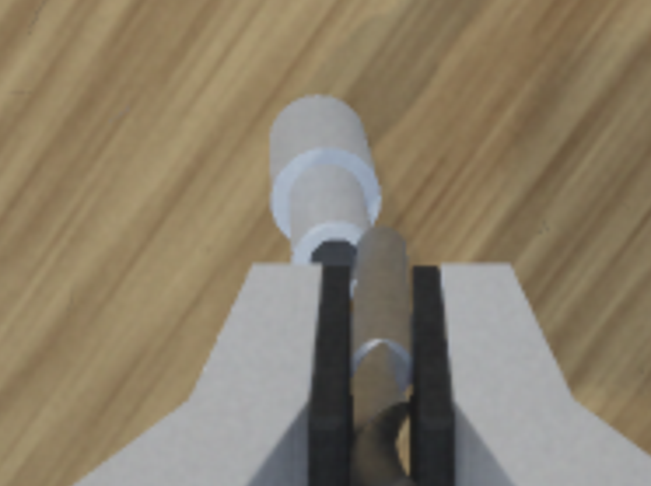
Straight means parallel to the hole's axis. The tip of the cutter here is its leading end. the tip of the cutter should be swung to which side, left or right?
left

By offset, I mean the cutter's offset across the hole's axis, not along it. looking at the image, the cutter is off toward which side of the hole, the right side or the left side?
the right side

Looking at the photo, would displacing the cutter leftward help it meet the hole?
Yes

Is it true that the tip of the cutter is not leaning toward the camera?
Yes

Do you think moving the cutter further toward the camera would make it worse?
Yes

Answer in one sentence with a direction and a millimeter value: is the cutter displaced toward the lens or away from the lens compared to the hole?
It is displaced 0.8 mm toward the lens.
